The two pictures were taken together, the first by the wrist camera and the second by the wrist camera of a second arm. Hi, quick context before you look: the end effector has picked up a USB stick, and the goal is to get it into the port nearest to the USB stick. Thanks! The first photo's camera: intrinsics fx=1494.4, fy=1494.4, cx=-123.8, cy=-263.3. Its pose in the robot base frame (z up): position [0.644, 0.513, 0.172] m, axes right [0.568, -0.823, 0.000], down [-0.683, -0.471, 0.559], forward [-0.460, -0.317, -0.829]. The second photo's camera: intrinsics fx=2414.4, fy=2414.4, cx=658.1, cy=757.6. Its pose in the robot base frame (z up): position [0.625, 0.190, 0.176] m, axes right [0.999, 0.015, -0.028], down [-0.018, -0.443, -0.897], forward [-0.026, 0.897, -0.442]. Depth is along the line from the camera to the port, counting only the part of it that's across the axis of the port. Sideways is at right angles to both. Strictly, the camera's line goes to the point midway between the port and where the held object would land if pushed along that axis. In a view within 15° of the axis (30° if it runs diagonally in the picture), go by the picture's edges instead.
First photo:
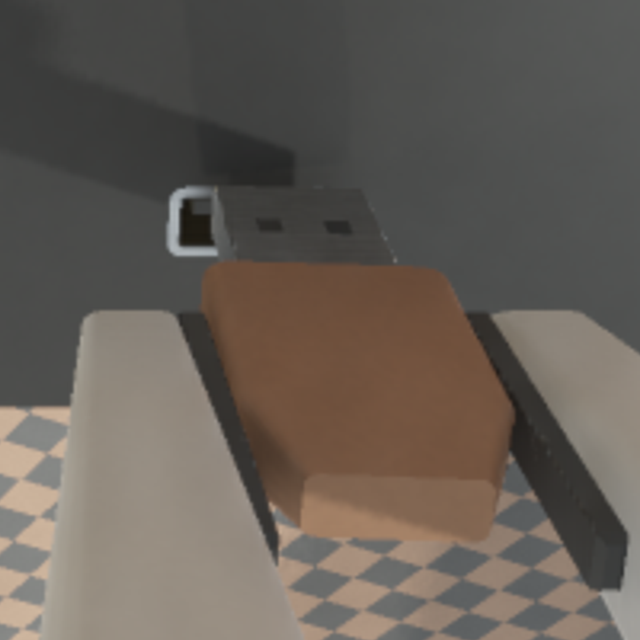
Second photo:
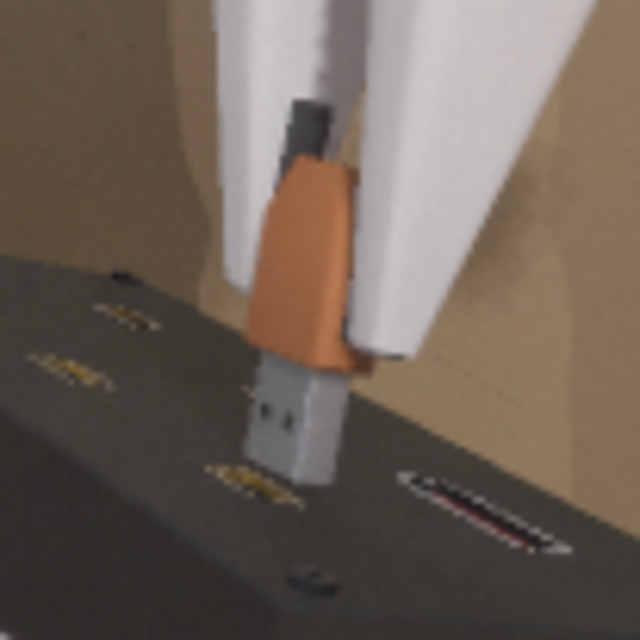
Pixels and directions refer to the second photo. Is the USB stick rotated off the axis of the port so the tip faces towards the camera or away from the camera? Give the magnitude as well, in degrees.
towards, 2°

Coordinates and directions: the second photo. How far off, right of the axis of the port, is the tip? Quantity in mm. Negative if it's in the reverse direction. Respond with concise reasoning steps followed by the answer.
Tip at [286, 472], port at [252, 485]
Gap along the axis ≈ 2.2 mm
Pushed straight in, it lands at [282, 493]
Its miss has a component of 31.1 px right
Scale that way ≈ 9.72 px/mm
Offset = 31.1 / 9.72 = 3.2 mm
Answer: 3.2

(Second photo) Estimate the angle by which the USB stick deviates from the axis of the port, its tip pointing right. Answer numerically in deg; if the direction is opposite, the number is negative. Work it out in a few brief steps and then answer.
Tip at [286, 472]
30 mm back along its center line: [337, 183]
If it were straight, that would be at [348, 187]
The difference has a component of 11.0 px left
At about 10.02 px/mm, that's 11.0 / 10.02 = 1.1 mm
Its rear end leans asin(1.1 / 30) = 2° that way, so its tip points right
Answer: 2
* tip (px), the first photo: [286, 209]
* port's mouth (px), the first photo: [252, 222]
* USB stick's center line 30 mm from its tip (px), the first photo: [388, 485]
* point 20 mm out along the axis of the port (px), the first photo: [321, 383]
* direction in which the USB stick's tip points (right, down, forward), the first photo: [0.05, -0.27, 0.96]
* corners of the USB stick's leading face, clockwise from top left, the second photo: [242, 458], [280, 462], [332, 487], [293, 483]
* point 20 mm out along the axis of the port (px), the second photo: [292, 297]
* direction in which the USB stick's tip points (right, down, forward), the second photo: [-0.21, 0.95, 0.23]
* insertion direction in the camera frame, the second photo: [-0.25, 0.93, 0.26]
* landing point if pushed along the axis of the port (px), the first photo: [279, 195]

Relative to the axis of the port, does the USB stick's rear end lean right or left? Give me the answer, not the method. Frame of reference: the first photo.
left

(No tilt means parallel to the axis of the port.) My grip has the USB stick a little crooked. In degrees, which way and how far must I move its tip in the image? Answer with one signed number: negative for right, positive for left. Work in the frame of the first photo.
3°
